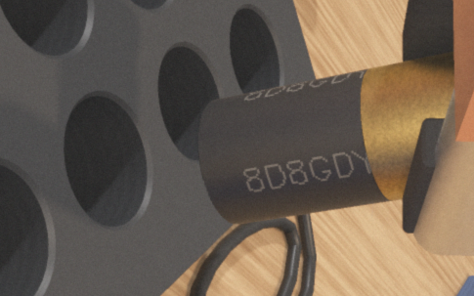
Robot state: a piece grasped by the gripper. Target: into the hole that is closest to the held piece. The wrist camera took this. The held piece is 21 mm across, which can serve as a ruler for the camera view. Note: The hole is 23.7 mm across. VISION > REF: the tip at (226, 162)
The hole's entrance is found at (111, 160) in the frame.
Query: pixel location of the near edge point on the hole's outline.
(68, 167)

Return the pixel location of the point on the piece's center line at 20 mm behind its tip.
(338, 142)

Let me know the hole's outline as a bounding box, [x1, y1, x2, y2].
[67, 95, 150, 226]

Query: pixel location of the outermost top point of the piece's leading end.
(214, 99)

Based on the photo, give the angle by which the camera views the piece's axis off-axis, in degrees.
65

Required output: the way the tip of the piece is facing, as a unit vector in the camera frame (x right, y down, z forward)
[-0.93, 0.14, 0.35]

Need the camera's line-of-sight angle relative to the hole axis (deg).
53

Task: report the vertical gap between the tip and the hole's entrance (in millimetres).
25.0

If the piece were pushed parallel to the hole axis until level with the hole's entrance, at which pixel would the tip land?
(106, 181)

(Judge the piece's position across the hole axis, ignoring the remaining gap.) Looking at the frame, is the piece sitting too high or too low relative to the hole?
Too low

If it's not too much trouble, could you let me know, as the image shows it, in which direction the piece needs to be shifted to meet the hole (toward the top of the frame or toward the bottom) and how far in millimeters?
Toward the top of the frame, 3.4 mm

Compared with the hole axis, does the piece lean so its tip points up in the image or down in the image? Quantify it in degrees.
1 degree down

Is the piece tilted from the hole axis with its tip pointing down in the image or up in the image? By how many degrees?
1 degree down

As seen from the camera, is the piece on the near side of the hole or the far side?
near

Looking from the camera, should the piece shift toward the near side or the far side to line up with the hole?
Far side

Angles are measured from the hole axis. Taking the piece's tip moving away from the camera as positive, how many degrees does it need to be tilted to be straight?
6°

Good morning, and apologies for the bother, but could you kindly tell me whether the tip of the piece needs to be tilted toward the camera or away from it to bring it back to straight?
Away

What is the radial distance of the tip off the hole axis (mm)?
4.2
